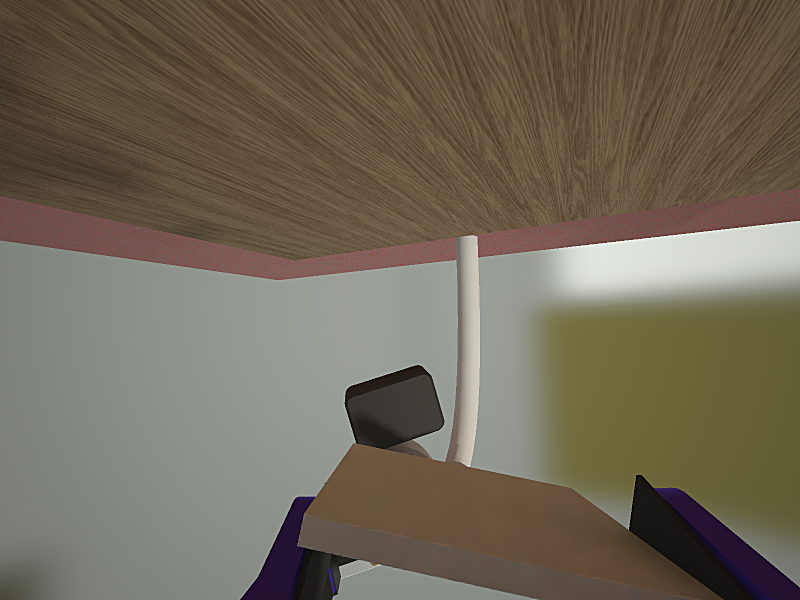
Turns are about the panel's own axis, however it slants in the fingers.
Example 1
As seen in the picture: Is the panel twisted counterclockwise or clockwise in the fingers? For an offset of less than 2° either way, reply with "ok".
clockwise
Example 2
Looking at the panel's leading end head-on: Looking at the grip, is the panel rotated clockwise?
no
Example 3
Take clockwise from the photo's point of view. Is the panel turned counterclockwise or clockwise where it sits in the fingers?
clockwise
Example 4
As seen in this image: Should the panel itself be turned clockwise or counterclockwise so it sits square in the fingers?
counterclockwise
